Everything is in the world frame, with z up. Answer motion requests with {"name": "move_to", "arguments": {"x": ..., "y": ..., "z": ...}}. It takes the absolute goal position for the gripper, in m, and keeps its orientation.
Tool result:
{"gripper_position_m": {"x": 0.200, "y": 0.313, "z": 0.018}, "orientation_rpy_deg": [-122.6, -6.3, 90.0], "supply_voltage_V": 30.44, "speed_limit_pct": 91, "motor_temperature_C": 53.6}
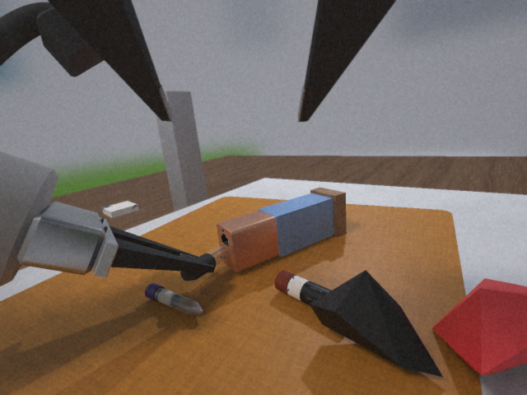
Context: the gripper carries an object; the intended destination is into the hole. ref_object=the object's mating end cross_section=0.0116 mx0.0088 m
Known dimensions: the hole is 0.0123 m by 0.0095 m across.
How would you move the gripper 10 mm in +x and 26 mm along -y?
{"name": "move_to", "arguments": {"x": 0.210, "y": 0.287, "z": 0.018}}
